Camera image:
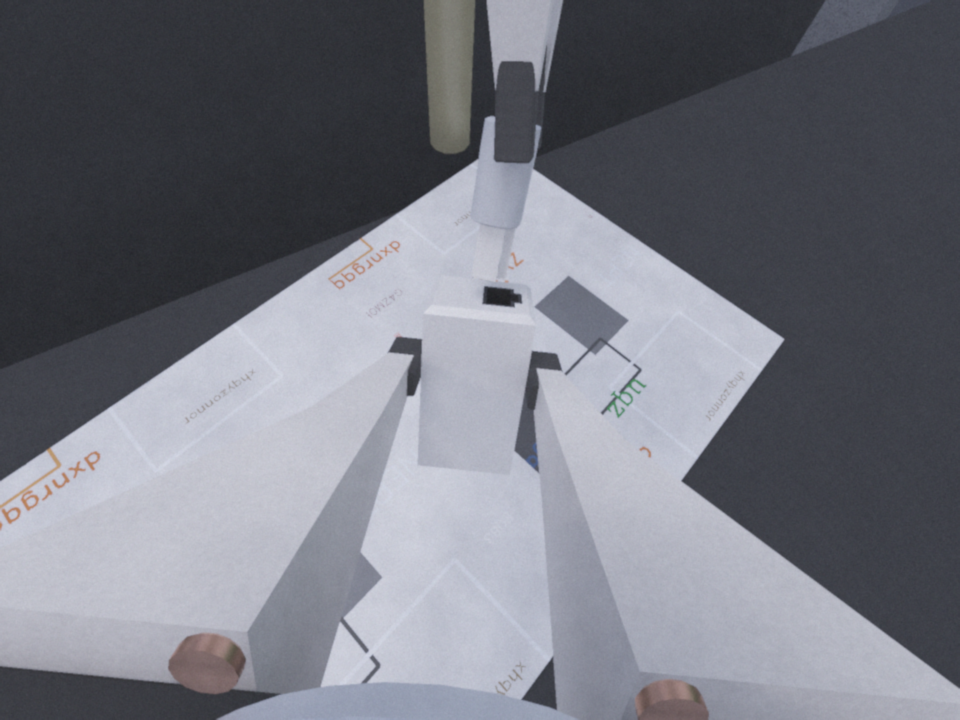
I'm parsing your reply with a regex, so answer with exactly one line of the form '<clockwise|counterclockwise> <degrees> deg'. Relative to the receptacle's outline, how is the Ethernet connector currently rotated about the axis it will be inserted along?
clockwise 7 deg
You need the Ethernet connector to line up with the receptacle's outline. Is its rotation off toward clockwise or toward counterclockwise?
It's off toward clockwise.
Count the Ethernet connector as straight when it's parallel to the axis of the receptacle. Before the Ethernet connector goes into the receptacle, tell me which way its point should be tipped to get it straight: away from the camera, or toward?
Toward
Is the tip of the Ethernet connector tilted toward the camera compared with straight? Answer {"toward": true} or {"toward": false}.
{"toward": false}
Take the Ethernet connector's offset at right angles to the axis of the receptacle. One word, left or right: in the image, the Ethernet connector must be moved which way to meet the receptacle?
right
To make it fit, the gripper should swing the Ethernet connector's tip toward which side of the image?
Right
